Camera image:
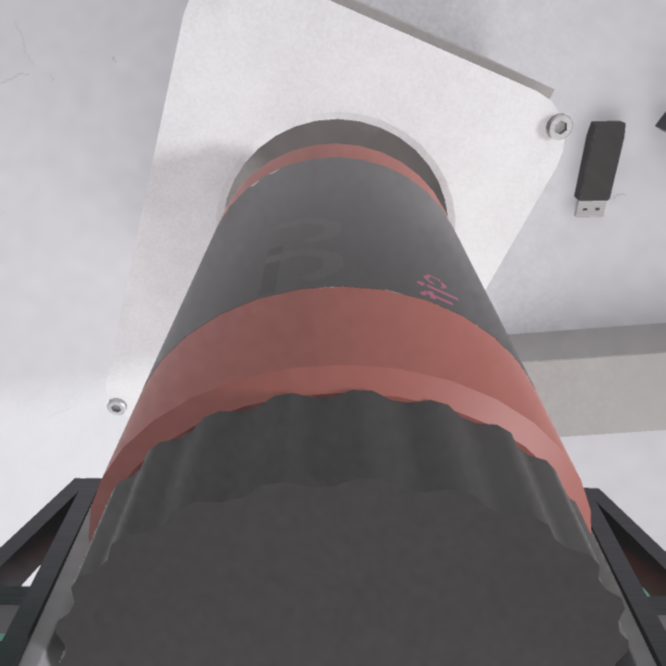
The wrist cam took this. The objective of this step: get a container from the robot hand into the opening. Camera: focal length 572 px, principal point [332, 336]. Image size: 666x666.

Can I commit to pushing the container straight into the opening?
Yes. It's lined up and straight, so guide it straight in.
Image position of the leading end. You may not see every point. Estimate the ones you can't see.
[334, 262]
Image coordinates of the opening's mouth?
[335, 237]
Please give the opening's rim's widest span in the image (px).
226 px
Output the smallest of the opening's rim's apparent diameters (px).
212 px
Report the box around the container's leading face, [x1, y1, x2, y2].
[224, 150, 444, 354]
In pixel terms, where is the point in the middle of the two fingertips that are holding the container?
[338, 494]
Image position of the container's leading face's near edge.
[331, 150]
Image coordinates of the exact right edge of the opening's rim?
[448, 235]
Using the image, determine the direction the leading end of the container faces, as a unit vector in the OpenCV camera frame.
[0.00, -0.53, 0.85]
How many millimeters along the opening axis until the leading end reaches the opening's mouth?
16.9 mm
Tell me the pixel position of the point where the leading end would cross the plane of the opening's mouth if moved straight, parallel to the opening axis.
[334, 238]
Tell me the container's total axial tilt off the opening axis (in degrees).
0°
